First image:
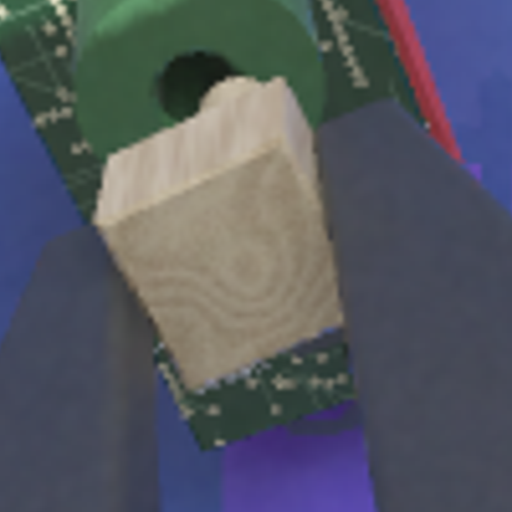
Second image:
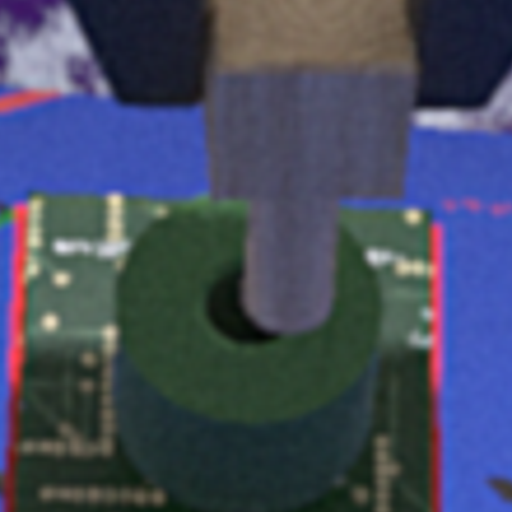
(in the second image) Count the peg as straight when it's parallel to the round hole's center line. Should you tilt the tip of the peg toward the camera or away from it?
away

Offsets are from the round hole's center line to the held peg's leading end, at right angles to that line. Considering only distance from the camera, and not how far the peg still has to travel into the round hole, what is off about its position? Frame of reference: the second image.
It is too close to the camera

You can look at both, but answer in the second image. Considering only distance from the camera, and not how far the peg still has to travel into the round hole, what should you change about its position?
Move it farther from the camera

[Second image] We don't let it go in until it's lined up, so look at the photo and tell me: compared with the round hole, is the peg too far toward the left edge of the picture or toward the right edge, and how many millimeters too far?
Toward the right edge, 3 mm

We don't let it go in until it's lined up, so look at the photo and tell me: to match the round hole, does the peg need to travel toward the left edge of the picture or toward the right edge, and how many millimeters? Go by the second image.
Toward the left edge, 3 mm
